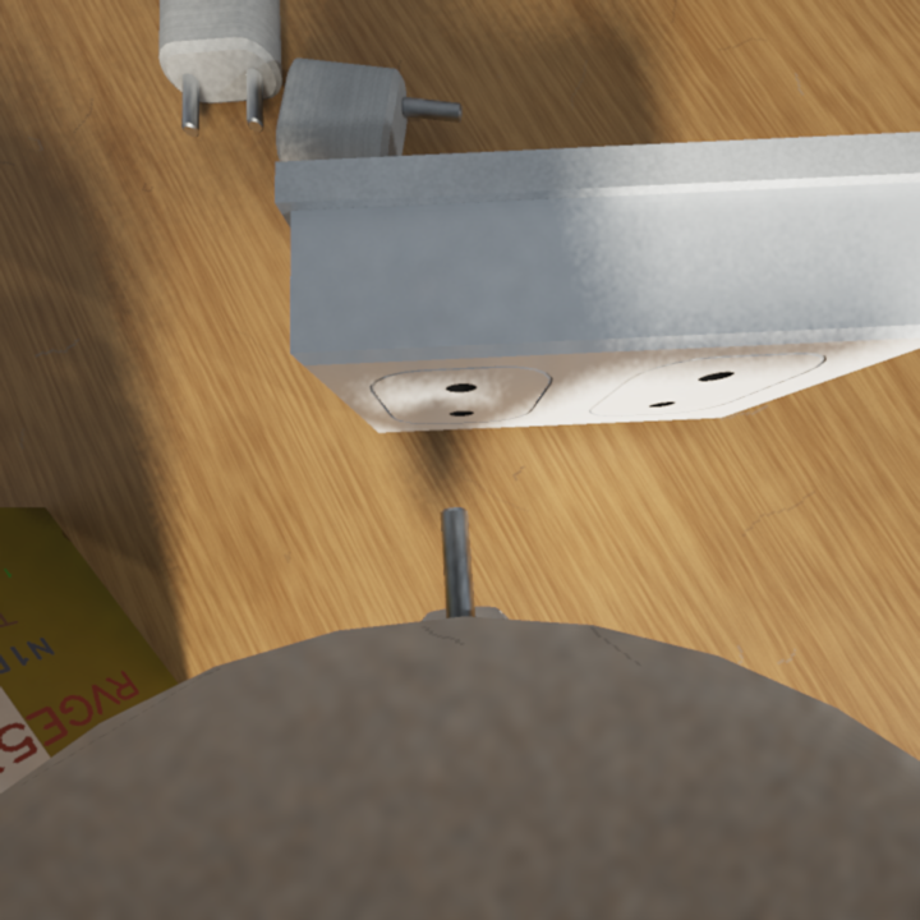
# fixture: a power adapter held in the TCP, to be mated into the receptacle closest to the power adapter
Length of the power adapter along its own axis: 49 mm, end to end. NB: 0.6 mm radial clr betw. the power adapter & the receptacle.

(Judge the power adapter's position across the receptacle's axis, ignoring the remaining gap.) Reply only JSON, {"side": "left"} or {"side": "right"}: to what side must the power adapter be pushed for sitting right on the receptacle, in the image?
{"side": "right"}
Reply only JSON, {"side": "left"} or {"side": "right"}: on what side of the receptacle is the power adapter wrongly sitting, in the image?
{"side": "left"}
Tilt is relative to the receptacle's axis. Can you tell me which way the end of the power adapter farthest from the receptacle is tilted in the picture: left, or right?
Right
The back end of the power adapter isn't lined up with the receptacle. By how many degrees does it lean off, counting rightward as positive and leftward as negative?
+2°
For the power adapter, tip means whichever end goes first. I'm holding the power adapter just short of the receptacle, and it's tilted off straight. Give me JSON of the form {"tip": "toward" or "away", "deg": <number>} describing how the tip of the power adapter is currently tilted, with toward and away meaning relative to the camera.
{"tip": "away", "deg": 7}
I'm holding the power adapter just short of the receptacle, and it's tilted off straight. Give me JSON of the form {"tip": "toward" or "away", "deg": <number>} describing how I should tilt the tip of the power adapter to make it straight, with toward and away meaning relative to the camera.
{"tip": "toward", "deg": 7}
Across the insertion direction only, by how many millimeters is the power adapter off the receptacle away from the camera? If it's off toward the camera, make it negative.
-4 mm
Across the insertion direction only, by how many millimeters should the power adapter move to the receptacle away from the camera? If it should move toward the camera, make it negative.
+4 mm
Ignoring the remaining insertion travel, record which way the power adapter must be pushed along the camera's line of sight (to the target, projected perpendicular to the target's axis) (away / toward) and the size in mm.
Away, 4 mm
